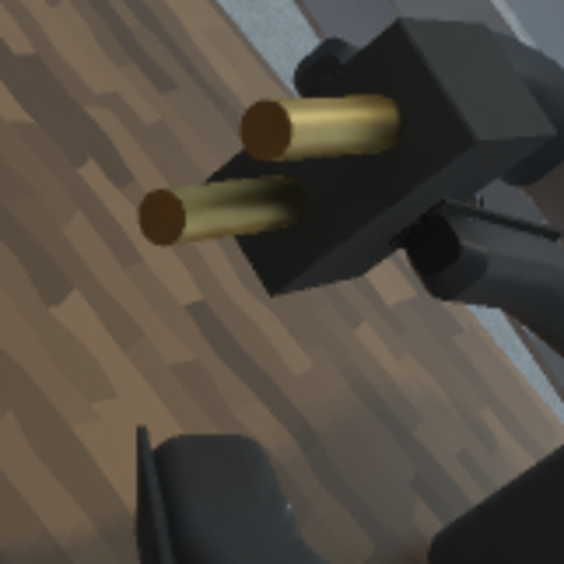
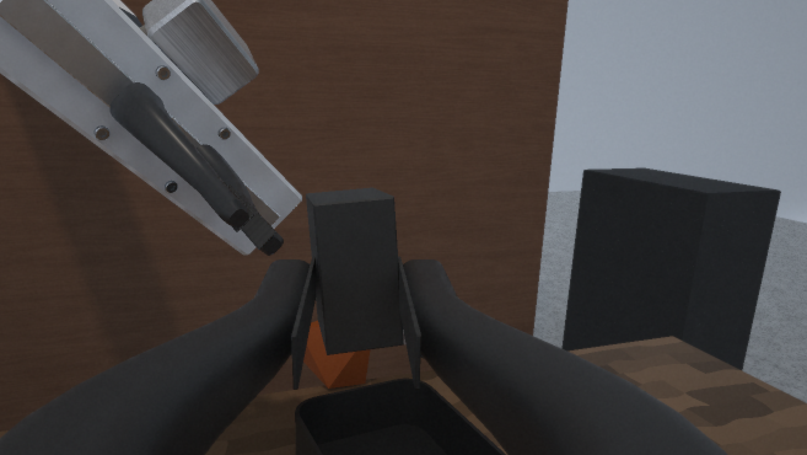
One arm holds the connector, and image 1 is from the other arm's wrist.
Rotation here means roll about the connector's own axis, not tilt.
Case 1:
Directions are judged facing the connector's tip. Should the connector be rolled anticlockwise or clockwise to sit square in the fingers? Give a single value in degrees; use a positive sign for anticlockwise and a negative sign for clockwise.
5
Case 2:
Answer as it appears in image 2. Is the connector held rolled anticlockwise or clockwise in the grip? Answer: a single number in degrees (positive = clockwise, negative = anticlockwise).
-5
